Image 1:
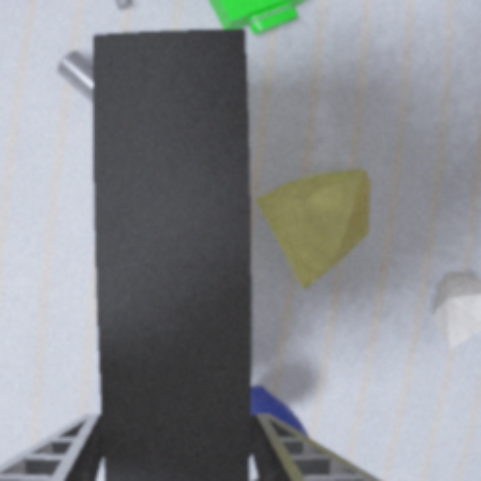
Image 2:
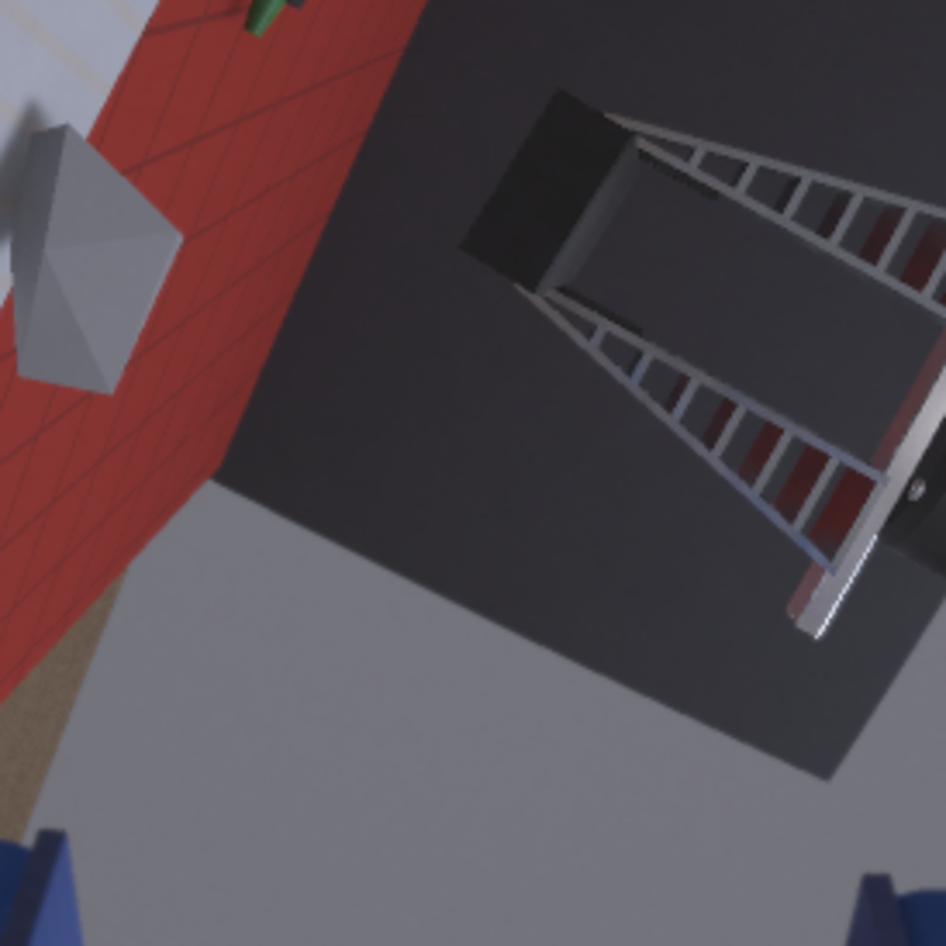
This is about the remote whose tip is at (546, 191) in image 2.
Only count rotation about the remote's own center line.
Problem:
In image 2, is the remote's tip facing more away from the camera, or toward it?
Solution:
Toward
